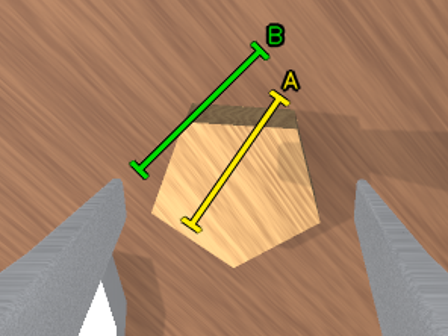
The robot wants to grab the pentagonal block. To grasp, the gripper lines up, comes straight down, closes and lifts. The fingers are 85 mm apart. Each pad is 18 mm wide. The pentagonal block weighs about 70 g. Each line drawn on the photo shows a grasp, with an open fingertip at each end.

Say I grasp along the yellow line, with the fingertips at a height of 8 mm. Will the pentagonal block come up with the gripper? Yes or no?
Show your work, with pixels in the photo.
Open fingertips: (191, 224) and (279, 98)
Way in: clear.
The fingers overlap it by 18 mm from their tips.
Width at the pads: 77 mm
Once gripped, the pads press on it about 20° from head-on.
Weight: about 70 g
Center of mass: (238, 180), 6 mm horizontally from the middle of where it's gripped
The pads can hold that.
Answer: Yes
